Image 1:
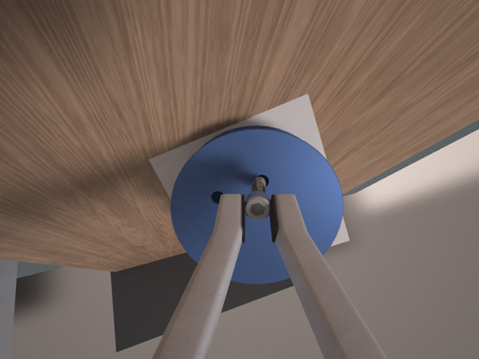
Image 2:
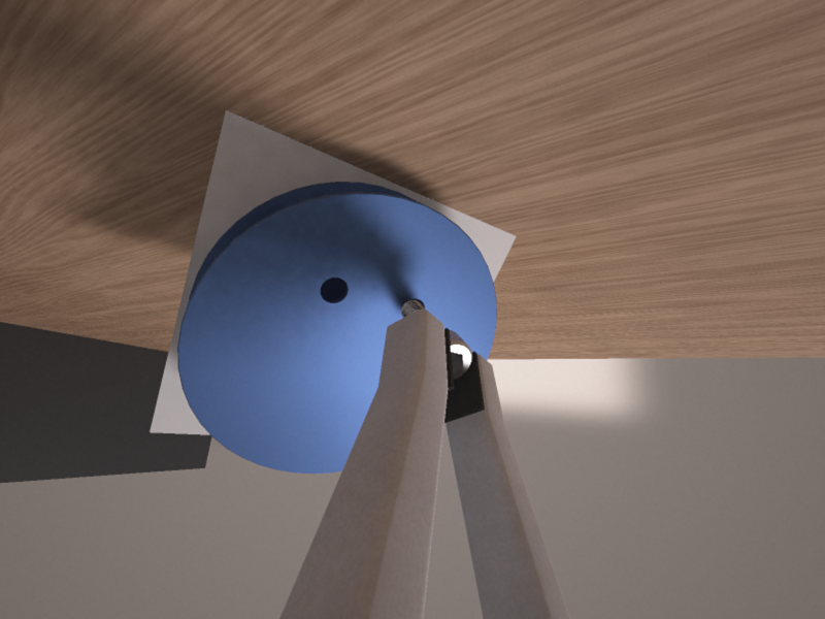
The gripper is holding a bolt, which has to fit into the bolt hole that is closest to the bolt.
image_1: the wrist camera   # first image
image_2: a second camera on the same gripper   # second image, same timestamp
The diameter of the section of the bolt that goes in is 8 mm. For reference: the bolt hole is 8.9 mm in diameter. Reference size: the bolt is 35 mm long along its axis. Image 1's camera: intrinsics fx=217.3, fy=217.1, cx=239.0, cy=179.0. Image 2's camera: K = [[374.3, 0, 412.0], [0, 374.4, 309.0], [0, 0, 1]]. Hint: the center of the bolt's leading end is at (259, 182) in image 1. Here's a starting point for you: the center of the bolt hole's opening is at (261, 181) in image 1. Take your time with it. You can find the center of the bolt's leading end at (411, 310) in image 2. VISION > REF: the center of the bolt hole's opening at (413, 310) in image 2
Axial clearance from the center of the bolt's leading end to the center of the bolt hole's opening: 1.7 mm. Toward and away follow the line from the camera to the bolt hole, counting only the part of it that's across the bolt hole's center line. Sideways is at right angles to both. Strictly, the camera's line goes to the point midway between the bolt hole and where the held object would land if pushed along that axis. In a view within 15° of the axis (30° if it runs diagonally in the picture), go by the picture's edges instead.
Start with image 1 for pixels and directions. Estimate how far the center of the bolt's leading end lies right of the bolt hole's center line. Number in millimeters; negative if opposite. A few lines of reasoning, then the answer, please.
Tip at (259, 182), bolt hole at (261, 181)
Gap along the axis ≈ 1.7 mm
Pushed straight in, it lands at (258, 181)
Its miss has a component of 2.8 px left
Scale that way ≈ 1.63 px/mm
Offset = 2.8 / 1.63 = 1.7 mm
Answer: -1.7
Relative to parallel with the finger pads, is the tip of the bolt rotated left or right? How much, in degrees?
6° right
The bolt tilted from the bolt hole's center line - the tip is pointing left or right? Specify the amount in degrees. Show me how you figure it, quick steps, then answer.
Tip at (259, 182)
30 mm back along its center line: (257, 204)
If it were straight, that would be at (262, 203)
The difference has a component of 5.1 px left
At about 2.1 px/mm, that's 5.1 / 2.1 = 2.4 mm
Its tail end leans asin(2.4 / 30) = 5° that way, so its tip points right
Answer: 5° right
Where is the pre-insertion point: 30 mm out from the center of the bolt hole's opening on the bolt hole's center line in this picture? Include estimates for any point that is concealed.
(266, 202)
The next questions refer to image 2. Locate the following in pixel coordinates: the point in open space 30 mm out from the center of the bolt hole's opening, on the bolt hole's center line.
(452, 355)
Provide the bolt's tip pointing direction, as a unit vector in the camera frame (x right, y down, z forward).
[-0.31, -0.40, 0.86]
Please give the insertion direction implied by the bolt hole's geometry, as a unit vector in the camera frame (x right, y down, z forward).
[-0.37, -0.43, 0.82]
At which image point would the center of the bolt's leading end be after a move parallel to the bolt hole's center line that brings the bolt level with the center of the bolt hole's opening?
(409, 308)
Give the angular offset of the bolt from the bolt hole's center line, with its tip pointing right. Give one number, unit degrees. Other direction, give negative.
1
